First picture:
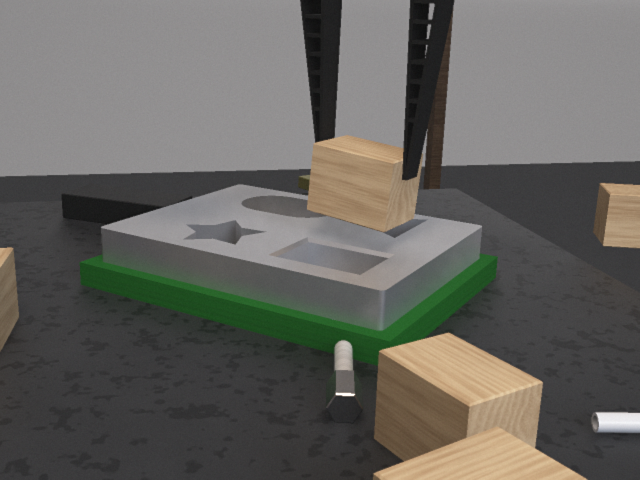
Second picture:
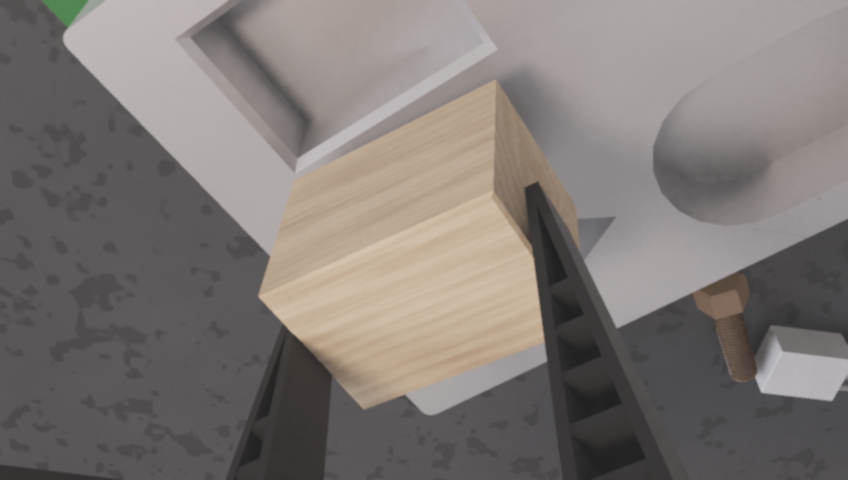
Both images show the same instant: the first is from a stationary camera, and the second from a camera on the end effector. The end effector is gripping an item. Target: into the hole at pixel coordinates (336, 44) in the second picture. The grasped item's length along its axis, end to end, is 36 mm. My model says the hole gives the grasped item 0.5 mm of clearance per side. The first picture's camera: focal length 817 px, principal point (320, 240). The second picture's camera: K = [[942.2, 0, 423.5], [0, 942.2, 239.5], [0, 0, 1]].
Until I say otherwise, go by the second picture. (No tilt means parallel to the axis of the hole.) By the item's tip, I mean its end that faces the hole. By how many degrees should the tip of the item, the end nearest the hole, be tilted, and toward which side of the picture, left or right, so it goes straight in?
4° to the left
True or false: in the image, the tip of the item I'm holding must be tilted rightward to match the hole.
False
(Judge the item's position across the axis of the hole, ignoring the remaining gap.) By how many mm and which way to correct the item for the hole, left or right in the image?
22 mm left
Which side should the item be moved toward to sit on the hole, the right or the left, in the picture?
left
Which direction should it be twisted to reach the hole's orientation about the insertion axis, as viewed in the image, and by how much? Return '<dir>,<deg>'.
counterclockwise,3
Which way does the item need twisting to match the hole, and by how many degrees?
Counterclockwise, 3°
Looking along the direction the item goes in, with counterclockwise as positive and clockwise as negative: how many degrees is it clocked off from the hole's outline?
-3°
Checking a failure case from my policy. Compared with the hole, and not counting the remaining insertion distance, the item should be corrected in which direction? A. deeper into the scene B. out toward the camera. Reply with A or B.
B
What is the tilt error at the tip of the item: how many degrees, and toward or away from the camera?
3° toward the camera
